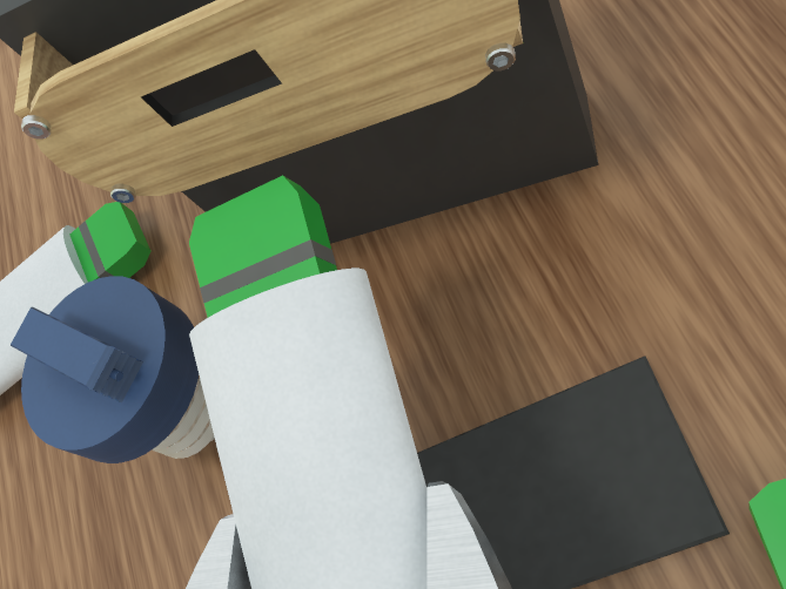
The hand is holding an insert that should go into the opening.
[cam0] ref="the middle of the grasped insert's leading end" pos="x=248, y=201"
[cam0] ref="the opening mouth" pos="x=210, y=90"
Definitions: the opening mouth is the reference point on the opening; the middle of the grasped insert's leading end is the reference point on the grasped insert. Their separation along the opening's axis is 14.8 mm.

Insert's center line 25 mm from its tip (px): x=284, y=340
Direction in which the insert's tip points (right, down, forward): [-0.26, -0.96, 0.13]
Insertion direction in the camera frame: [-0.05, -0.94, 0.33]
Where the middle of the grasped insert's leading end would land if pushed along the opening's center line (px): x=248, y=130
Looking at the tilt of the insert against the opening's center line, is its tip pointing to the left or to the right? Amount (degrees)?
15° left
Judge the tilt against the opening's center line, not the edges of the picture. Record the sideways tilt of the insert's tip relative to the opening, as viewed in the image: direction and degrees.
Left, 15°
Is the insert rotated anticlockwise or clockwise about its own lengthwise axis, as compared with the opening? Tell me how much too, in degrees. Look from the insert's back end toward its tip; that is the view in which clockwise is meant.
1° anticlockwise
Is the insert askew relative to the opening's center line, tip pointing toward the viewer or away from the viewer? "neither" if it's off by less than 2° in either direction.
Toward
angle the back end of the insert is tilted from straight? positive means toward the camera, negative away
-9°
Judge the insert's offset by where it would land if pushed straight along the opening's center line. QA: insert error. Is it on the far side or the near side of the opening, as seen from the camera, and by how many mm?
Far side, 9.0 mm
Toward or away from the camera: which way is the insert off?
Away from the camera
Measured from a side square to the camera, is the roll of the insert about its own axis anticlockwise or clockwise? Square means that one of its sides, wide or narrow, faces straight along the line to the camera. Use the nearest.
Anticlockwise
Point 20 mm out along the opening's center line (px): x=207, y=193
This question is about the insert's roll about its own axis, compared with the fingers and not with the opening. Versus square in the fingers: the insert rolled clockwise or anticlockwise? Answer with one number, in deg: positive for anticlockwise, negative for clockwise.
-1
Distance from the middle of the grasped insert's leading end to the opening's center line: 11.1 mm
